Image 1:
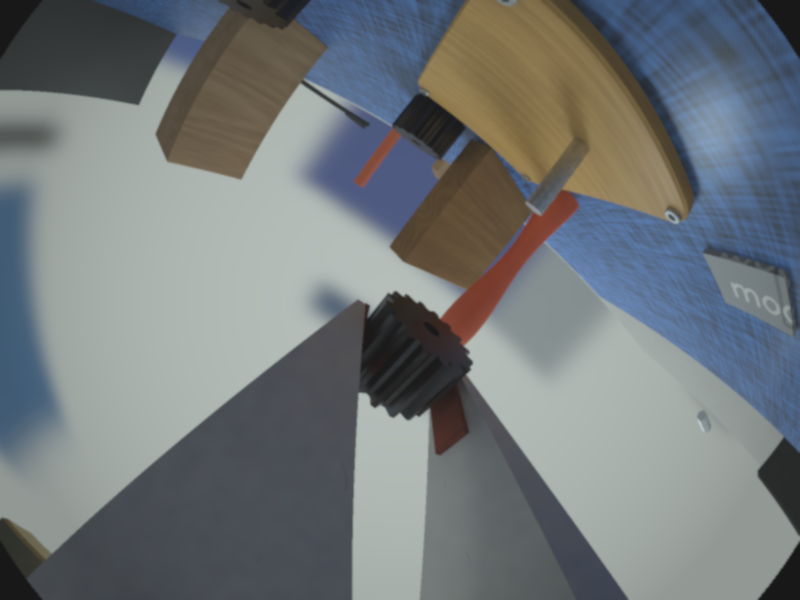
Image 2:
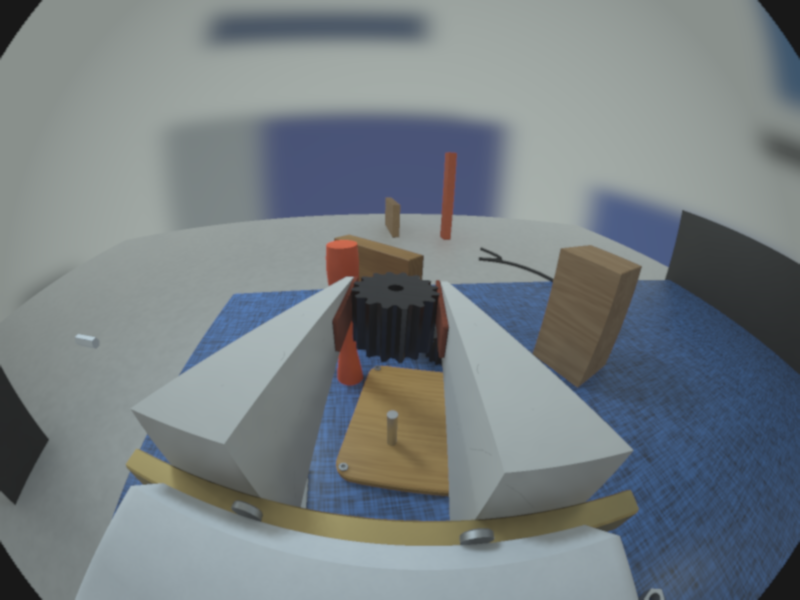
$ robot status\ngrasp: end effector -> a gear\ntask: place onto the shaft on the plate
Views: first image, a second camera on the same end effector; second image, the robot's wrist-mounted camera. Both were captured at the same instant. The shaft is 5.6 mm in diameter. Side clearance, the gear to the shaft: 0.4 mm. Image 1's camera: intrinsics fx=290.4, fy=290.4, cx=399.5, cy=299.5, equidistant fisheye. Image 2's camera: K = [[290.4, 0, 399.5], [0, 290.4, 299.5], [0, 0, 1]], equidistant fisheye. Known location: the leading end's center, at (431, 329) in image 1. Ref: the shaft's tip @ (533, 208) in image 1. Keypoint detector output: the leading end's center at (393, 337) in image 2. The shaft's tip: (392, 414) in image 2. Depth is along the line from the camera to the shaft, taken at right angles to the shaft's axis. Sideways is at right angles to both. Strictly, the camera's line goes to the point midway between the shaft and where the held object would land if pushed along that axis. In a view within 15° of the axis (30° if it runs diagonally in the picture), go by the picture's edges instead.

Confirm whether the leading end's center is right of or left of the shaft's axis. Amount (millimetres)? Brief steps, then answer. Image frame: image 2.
Leading end at (393, 337), shaft at (392, 414)
Gap along the axis ≈ 45.3 mm
Pushed straight on, it lands at (391, 409)
Its miss has a component of 1.0 px left
Scale that way ≈ 1.95 px/mm
Offset = 1.0 / 1.95 = 0.5 mm
=> 0.5 mm left
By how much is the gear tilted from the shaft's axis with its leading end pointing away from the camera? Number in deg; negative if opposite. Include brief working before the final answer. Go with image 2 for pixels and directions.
If it were straight, the gear would be seen about 56° from end-on
It's seen about 56° from end-on
Its rear end leans 56 - 56 = 0°
=> 0
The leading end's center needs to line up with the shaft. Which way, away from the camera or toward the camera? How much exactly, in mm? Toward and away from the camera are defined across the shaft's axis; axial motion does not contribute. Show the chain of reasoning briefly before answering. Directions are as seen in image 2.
Image 2: leading end at (393, 337), shaft at (392, 414)
Image 1: leading end at (431, 329), shaft at (533, 208)
Let g be the gap along the axis, d the offset away from image 2's camera, and s the offset to the right in image 2
s ≈ -0.5 mm
In image 2 it looks 32.1 mm out along the axis: 0.65 g + 0.76 d = 32.1
In image 1 it looks 45.0 mm out along the axis: 0.98 g + 0.2 d - 0.07 s = 45.0
Solving: g = 45.1 mm, d = 3.6 mm
=> 3.6 mm toward
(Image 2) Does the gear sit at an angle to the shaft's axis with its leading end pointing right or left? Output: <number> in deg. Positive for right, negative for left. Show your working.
Leading end at (393, 337)
20 mm back along its center line: (395, 295)
If it were straight, that would be at (394, 295)
The difference has a component of 1.3 px right
At about 2.56 px/mm, that's 1.3 / 2.56 = 0.5 mm
Its rear end leans asin(0.5 / 20) = 1° that way, so its leading end points left
=> -1
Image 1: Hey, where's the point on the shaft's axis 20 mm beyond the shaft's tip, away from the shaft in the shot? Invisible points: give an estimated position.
(488, 265)
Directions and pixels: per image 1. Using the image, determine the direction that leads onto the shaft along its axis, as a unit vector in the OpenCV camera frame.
[0.58, -0.75, -0.32]
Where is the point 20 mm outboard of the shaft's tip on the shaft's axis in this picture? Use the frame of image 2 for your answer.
(393, 386)
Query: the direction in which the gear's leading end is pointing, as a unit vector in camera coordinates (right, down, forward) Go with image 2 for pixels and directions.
[-0.06, 0.89, 0.45]
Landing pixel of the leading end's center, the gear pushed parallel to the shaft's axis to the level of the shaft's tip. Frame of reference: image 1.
(530, 209)
